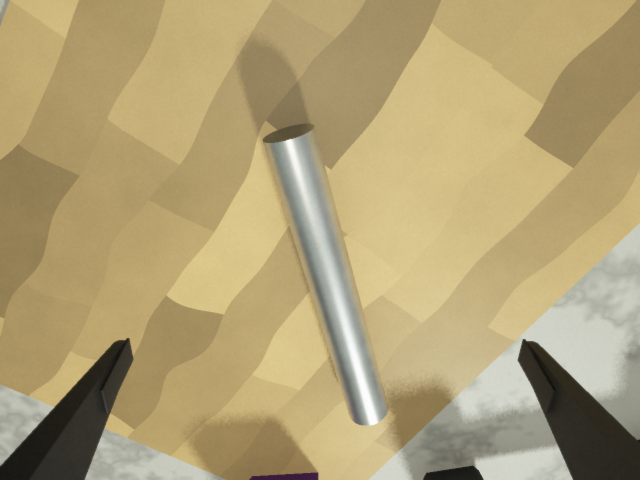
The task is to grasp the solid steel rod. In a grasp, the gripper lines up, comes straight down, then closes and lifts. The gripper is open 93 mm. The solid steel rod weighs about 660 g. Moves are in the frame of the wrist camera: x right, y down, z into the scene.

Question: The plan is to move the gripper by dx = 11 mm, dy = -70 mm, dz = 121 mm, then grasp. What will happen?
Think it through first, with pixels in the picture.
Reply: Open fingertips: [249, 148] and [442, 150]
Their height above the table: 5 mm
Way in: clear.
The fingers overlap it by 20 mm from their tips.
Width at the pads: 25 mm
Once gripped, the pads press on it about 10° from head-on.
Weight: about 660 g
Center of mass: [334, 291], 79 mm horizontally from the middle of where it's gripped
That's more twist than the pads can resist.
Answer: It swings in the fingers, since they grip too far from its center of mass.

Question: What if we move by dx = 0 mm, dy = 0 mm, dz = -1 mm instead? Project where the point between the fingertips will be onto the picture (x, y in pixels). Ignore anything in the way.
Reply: [328, 350]

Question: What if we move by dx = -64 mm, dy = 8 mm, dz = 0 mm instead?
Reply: [60, 381]
